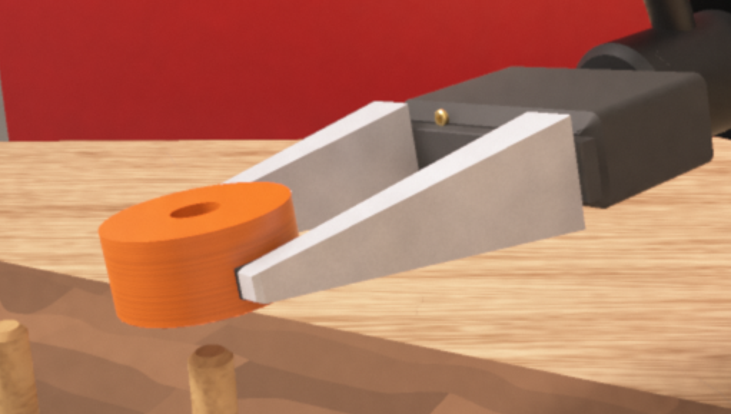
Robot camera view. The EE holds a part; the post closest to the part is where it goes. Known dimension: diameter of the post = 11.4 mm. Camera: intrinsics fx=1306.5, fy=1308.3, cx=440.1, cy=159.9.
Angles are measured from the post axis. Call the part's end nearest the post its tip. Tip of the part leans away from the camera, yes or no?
No

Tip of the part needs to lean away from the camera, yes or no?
Yes

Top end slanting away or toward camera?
away

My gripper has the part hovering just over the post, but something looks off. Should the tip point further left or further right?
Further left.

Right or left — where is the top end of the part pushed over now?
It is pushed over to the left.

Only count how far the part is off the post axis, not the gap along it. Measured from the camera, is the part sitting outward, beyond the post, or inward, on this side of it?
Inward

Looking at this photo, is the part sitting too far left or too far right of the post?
It's sitting too far right.

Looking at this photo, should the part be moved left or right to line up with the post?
It should be moved left.

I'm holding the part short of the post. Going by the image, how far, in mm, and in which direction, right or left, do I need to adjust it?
1.9 mm, left
